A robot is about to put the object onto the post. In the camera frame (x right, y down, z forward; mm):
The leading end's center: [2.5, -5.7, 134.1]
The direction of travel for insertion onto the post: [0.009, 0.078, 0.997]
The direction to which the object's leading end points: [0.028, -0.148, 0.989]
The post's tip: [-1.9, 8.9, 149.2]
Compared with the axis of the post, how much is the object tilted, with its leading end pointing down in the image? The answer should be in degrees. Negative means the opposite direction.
-13
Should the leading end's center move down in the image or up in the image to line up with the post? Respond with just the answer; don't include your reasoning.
down
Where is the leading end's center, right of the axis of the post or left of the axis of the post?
right
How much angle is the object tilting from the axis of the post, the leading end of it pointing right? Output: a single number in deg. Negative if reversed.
1
